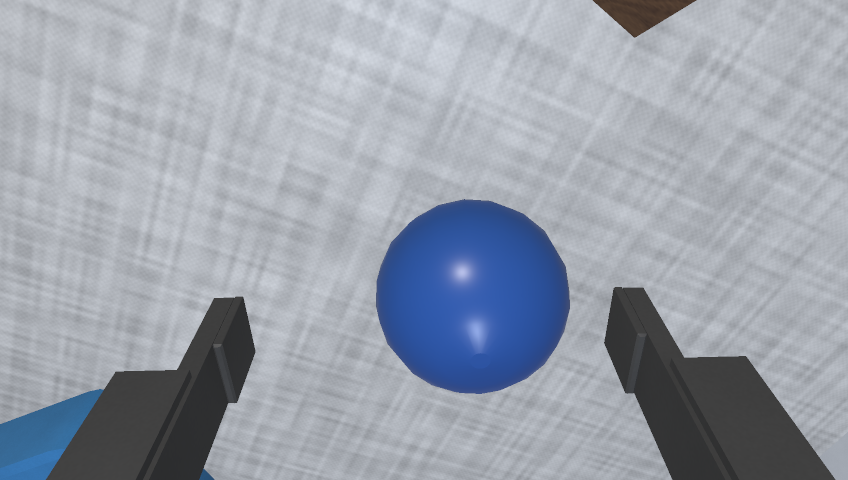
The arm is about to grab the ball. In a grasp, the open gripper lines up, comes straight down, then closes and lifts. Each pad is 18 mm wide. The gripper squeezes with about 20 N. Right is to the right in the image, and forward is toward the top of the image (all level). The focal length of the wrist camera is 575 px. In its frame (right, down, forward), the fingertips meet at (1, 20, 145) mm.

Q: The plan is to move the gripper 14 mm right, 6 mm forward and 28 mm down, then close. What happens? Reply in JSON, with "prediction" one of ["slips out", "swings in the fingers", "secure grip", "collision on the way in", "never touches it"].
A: {"prediction": "slips out"}

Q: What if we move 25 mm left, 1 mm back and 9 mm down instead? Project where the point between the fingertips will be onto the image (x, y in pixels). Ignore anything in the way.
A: (334, 301)

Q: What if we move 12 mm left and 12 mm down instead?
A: (384, 291)
